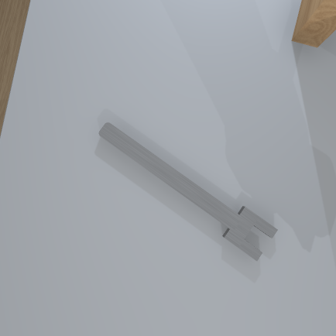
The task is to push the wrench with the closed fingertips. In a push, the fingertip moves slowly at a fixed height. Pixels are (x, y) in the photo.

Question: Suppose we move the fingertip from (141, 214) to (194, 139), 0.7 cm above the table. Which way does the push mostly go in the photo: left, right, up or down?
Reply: up

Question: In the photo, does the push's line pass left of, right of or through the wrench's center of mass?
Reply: Left of it

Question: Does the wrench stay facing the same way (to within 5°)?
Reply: No.
